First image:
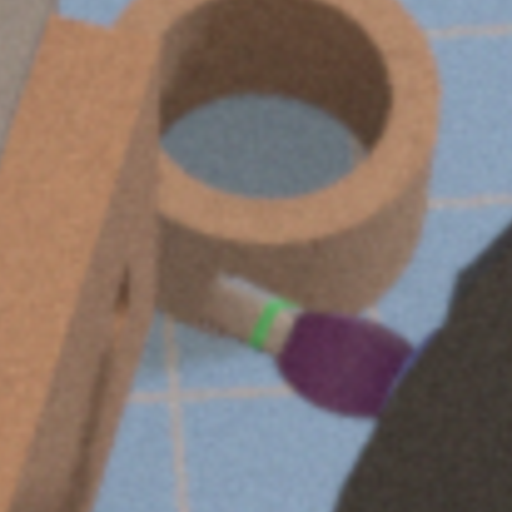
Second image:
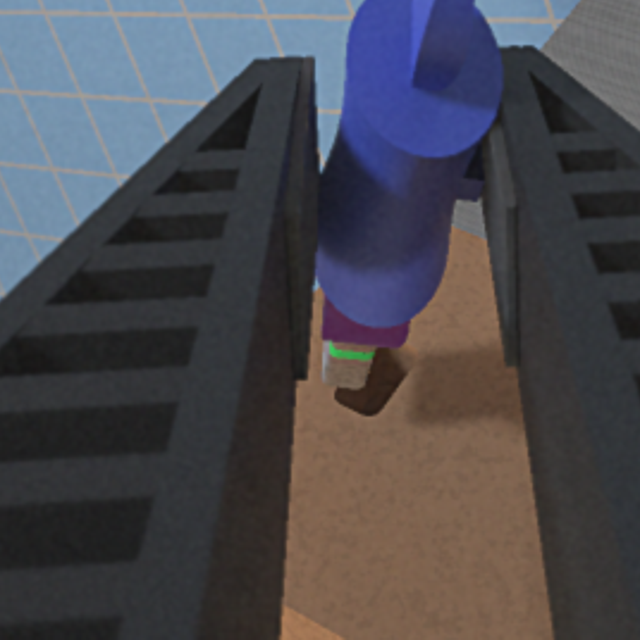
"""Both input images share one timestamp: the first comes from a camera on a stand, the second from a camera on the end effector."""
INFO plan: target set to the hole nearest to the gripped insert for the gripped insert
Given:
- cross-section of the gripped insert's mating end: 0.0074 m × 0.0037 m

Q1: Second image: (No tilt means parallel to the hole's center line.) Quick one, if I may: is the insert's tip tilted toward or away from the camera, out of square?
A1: Away

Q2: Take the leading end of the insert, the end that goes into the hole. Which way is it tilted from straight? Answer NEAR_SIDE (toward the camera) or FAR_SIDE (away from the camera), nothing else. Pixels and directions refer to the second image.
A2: FAR_SIDE

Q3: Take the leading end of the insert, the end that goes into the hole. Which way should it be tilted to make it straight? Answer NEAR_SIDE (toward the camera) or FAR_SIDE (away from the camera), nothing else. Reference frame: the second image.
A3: NEAR_SIDE

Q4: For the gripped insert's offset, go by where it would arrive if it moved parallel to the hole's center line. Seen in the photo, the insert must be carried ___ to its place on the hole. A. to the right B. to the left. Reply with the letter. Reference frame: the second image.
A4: A

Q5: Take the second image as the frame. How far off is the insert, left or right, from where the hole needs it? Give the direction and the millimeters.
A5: 2.7 mm left

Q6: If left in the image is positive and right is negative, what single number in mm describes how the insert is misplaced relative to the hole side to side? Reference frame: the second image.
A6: +2.7 mm

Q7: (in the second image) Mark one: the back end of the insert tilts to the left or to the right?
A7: right

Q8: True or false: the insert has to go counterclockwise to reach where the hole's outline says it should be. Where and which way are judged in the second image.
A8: False.

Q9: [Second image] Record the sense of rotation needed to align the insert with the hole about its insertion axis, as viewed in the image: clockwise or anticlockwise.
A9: clockwise

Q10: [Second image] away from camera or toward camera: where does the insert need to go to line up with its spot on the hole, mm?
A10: away from camera, 3.3 mm

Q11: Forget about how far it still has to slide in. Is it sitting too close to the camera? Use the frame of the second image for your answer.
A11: Yes
